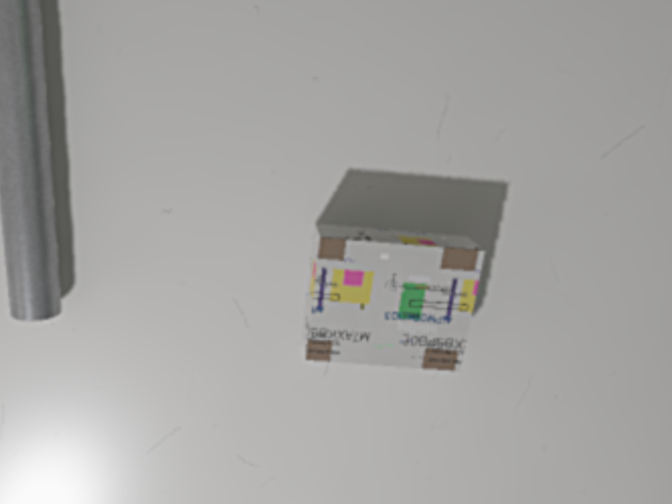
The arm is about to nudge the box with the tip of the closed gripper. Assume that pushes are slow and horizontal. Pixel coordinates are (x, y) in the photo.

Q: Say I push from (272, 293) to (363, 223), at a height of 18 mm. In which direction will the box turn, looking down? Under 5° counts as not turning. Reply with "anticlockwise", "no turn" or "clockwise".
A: clockwise
